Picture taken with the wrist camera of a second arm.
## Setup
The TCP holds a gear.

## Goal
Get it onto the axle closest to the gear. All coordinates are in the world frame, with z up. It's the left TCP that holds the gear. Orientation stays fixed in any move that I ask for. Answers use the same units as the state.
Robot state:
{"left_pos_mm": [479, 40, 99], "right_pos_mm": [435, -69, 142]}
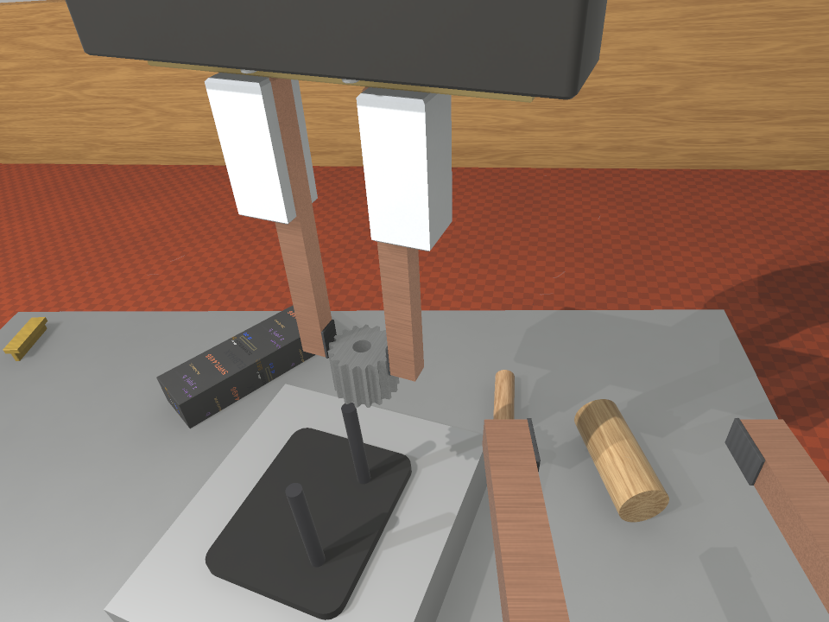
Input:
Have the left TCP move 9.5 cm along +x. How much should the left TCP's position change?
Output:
[95, 0, 0]

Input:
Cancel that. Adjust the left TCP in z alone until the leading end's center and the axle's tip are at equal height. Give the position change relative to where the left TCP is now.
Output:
[0, 0, -19]
